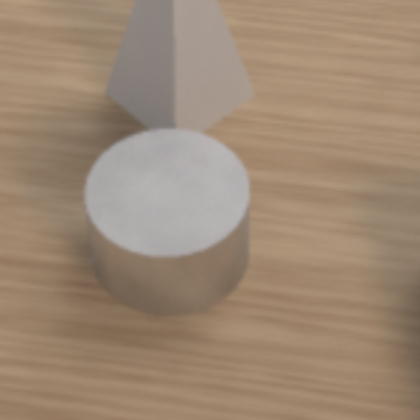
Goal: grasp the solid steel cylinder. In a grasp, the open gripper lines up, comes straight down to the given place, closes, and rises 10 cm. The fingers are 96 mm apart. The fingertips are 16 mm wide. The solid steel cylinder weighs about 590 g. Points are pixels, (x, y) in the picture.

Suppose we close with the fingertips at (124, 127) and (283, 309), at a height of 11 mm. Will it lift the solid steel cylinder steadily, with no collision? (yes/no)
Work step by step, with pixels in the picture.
Way in: clear.
The fingers overlap it by 22 mm from their tips.
Width at the pads: 52 mm
Once gripped, the pads press on it about 10° from head-on.
Weight: about 590 g
Center of mass: (168, 222), 13 mm horizontally from the middle of where it's gripped
The pads can hold that.
Answer: yes
